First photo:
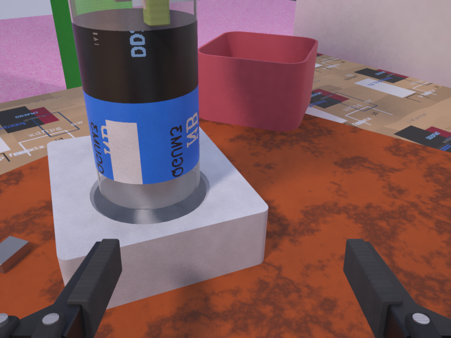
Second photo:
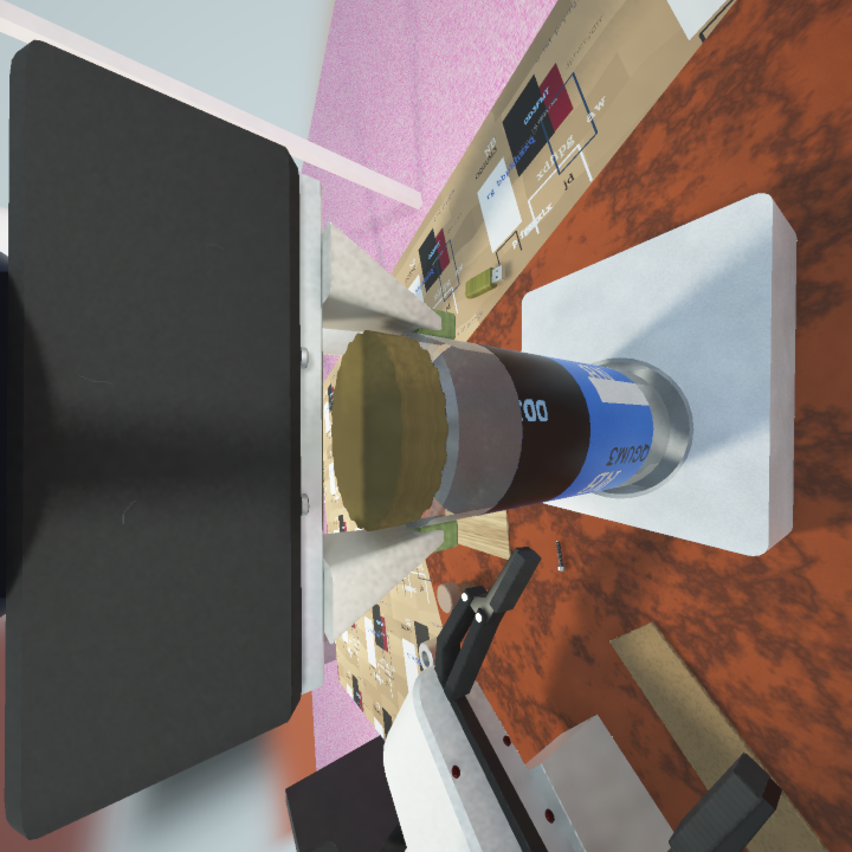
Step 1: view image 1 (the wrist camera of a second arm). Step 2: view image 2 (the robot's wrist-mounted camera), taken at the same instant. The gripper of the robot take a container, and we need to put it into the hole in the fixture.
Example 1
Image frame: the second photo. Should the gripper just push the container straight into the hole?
Yes. It's lined up and straight, so guide it straight in.

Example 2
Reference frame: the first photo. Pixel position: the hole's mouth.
(151, 187)

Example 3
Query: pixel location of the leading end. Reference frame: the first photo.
(150, 182)

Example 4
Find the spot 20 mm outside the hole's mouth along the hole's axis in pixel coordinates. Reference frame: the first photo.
(148, 159)

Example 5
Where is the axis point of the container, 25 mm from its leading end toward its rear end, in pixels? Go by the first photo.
(147, 145)

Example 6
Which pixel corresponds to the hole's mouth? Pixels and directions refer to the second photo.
(606, 428)

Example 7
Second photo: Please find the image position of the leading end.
(602, 428)

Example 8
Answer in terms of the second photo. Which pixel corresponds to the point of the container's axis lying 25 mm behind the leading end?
(573, 428)

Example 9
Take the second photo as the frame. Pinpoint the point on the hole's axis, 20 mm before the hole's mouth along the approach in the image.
(584, 428)

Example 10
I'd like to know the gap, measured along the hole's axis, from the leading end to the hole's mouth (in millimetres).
3.8

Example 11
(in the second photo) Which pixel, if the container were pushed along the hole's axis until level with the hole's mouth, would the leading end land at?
(606, 428)

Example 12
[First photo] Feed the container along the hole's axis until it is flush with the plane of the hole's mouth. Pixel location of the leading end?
(151, 187)
